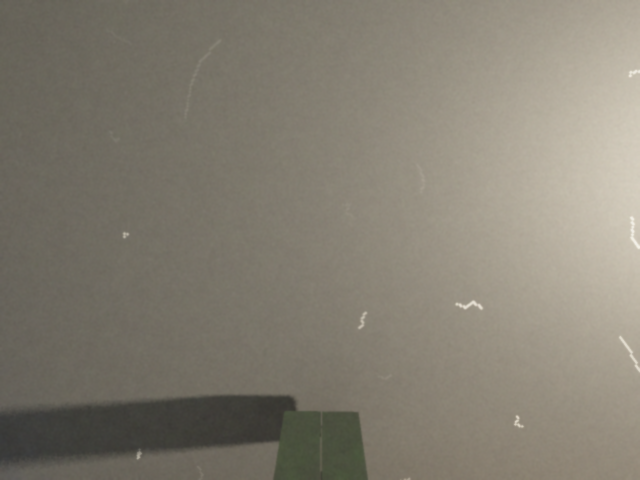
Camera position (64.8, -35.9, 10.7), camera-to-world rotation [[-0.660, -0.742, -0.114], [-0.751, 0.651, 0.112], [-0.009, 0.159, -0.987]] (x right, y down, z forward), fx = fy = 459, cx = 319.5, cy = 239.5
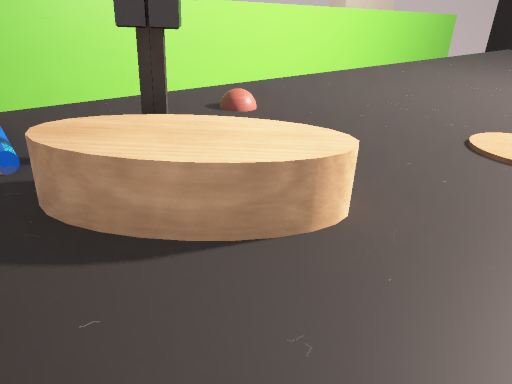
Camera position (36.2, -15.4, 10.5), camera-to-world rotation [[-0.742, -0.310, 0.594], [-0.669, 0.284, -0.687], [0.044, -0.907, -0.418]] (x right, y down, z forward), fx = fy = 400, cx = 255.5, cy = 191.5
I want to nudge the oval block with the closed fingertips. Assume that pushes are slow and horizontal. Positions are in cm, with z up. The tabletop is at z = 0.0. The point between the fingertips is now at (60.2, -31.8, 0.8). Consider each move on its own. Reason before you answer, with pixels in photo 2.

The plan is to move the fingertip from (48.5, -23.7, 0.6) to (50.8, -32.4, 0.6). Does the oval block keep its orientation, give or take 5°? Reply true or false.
Center of mass: (197, 169)
Path: (162, 255) to (258, 184)
Looking along the push, its line passes 2.5 cm right of the center of mass.
Pushing on the right turns it counterclockwise.
Answer: false

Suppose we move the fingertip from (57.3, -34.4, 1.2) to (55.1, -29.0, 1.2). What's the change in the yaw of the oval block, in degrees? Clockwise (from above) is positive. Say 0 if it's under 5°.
Center of mass: (197, 169)
Path: (210, 144) to (169, 170)
Looking along the push, its line passes 2.4 cm right of the center of mass.
Pushing on the right turns it counterclockwise.
Answer: -16

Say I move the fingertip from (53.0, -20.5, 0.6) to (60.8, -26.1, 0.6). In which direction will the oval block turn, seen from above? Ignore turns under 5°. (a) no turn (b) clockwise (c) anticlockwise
Center of mass: (197, 169)
Path: (40, 244) to (79, 166)
Looking along the push, its line passes 7.2 cm left of the center of mass.
Pushing on the left turns it clockwise.
Answer: b
